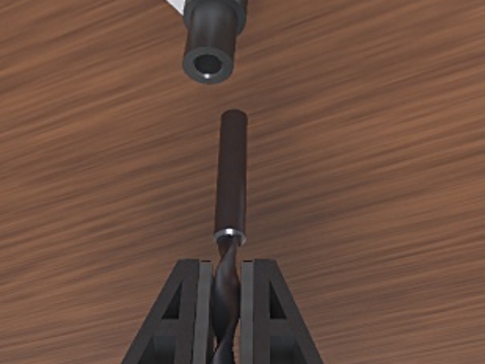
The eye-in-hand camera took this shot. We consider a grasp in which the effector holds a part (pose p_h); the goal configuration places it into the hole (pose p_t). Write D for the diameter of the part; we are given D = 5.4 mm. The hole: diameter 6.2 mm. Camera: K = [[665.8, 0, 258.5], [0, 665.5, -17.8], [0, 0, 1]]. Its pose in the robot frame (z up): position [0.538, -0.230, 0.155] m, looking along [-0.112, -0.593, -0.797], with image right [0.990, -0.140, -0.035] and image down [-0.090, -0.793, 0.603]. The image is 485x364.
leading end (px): (234, 116)
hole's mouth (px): (207, 66)
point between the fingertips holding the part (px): (228, 286)
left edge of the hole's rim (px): (193, 64)
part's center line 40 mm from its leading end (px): (226, 315)
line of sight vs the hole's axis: 45 degrees
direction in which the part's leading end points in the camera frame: [0.00, -0.60, 0.80]
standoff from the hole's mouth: 16.1 mm
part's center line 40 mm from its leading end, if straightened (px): (217, 315)
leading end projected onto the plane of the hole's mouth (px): (239, 60)
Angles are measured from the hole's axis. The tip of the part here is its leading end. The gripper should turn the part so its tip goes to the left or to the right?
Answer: So the tip goes to the right.
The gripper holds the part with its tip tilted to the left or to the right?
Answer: The tip is tilted to the left.
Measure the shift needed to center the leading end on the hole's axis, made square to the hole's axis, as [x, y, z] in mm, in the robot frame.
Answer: [-7.2, -1.0, 0.0]
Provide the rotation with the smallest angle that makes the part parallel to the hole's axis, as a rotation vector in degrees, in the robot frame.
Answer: [0, -2, 0]
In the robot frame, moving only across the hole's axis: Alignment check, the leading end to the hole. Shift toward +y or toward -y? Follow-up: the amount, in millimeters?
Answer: -y, 1.0 mm
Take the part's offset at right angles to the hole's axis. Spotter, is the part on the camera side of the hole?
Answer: Yes
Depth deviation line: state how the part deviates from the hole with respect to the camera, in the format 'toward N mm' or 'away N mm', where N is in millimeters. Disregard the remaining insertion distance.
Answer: toward 2.7 mm
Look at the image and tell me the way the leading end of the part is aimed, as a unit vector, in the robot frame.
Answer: [-0.04, 0.00, -1.00]
